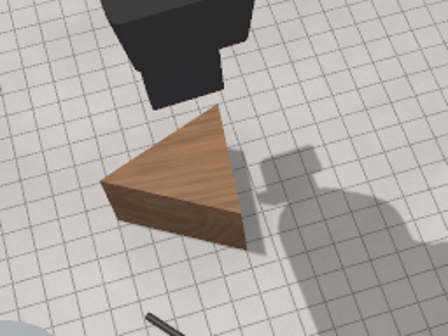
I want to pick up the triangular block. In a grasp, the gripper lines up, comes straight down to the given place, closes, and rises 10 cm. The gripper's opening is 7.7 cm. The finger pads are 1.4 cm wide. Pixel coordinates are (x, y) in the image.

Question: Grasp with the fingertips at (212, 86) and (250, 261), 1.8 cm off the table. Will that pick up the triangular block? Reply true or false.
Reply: true
